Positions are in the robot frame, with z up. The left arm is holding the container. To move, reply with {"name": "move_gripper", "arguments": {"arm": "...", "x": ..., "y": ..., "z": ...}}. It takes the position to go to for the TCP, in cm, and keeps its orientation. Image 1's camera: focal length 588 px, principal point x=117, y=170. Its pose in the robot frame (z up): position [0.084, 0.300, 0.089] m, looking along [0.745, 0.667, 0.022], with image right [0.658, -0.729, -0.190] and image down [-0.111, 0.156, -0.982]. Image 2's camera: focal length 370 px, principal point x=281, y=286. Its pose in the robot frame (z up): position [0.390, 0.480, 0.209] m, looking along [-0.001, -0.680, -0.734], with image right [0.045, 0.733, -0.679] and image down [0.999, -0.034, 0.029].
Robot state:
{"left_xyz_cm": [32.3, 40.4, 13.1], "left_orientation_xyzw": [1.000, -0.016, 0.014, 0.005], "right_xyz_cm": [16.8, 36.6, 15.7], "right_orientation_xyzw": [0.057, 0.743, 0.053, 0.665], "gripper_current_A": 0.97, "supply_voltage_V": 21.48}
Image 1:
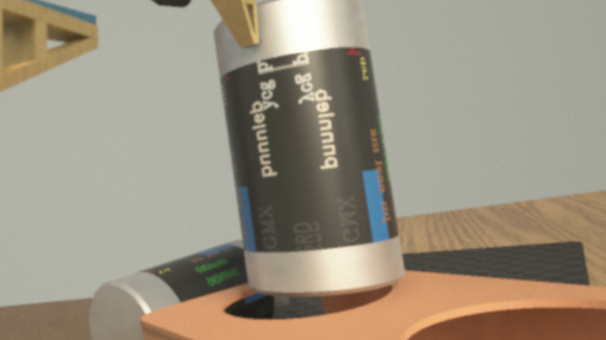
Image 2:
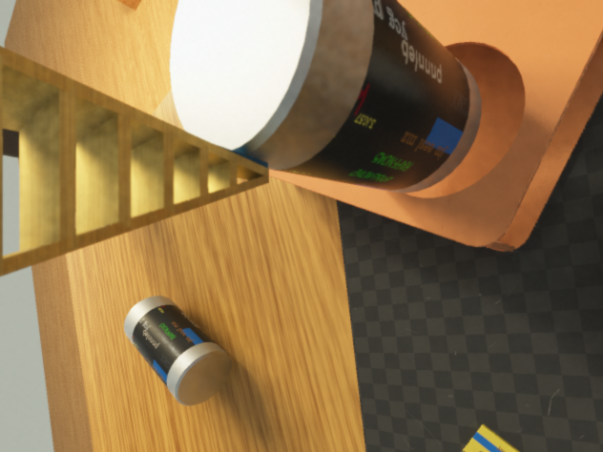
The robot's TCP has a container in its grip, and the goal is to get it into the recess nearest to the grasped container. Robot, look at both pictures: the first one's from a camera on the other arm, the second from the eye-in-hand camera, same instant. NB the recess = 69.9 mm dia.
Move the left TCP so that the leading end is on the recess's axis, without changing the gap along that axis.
{"name": "move_gripper", "arguments": {"arm": "left", "x": 32.2, "y": 41.4, "z": 13.1}}

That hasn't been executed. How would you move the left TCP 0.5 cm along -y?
{"name": "move_gripper", "arguments": {"arm": "left", "x": 32.3, "y": 39.9, "z": 13.1}}
